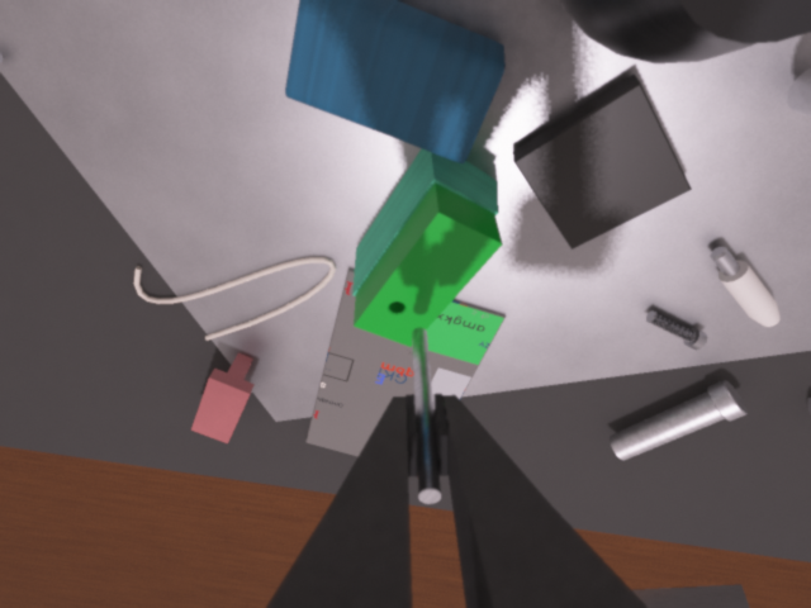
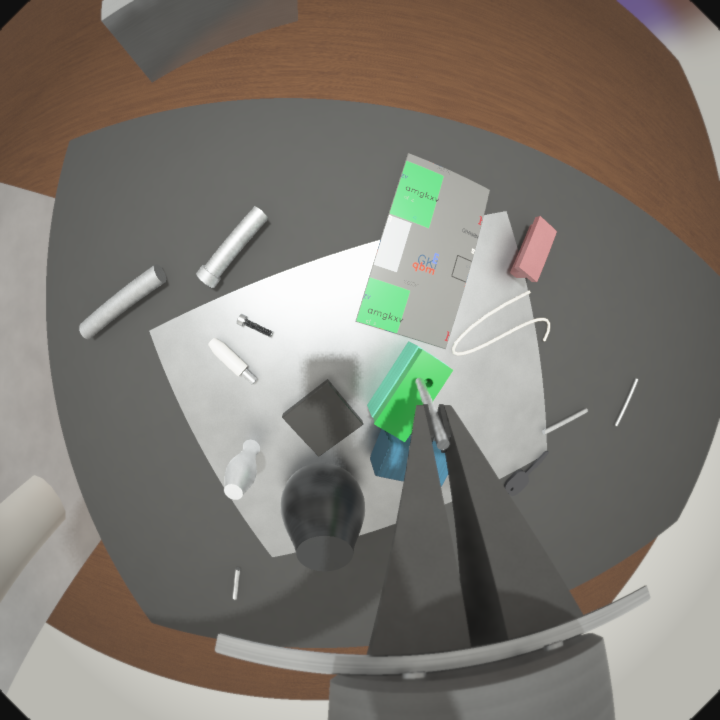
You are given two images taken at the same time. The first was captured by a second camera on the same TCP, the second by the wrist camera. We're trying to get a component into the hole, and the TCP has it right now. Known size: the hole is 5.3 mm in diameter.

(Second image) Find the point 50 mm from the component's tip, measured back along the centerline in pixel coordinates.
[438, 430]
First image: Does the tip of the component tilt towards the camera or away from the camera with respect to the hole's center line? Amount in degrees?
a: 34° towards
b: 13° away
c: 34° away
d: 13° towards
b
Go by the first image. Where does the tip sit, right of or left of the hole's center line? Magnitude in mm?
right, 6.9 mm
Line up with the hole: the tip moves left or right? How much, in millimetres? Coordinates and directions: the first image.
left, 6.9 mm
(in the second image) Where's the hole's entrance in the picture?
[428, 383]
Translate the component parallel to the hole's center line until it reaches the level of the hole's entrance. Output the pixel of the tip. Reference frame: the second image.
[417, 378]
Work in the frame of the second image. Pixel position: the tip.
[419, 381]
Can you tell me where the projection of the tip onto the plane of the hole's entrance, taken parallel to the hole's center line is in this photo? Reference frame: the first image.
[418, 313]
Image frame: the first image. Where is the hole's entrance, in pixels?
[396, 308]
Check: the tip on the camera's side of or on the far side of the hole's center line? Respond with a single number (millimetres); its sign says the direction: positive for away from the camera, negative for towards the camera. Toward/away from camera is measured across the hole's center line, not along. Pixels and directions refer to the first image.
2.6
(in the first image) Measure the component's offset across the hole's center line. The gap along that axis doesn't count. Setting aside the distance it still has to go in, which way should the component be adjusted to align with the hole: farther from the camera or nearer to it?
Nearer
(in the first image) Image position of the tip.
[419, 333]
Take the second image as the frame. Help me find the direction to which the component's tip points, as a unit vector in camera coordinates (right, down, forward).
[0.03, -0.33, 0.94]
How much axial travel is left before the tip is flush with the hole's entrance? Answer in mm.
8.9 mm
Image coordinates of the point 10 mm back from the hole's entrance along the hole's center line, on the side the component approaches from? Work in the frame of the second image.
[432, 386]
